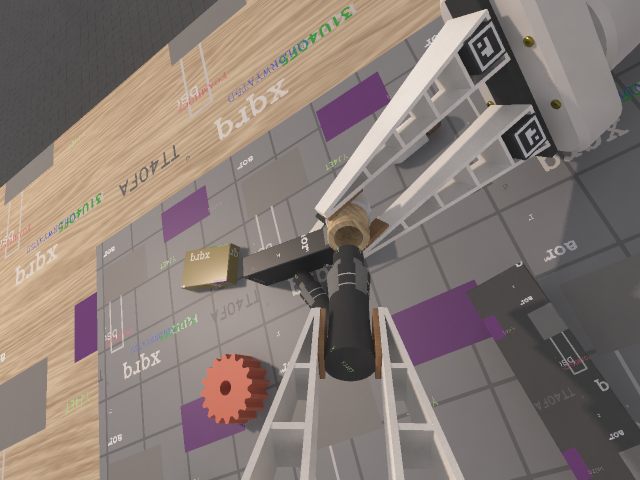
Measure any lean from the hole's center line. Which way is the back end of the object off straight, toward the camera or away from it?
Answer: Away from the camera, by 3°.

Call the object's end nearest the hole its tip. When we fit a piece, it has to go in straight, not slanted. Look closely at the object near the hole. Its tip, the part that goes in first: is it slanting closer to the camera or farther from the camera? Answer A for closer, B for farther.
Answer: A

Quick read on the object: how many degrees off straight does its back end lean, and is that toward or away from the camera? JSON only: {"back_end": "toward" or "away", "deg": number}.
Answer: {"back_end": "away", "deg": 3}

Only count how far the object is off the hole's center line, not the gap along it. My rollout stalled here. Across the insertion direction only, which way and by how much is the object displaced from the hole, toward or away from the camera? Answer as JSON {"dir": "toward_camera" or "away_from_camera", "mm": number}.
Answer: {"dir": "toward_camera", "mm": 2.1}

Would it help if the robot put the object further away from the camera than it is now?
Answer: Yes

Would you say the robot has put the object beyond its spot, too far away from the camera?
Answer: No
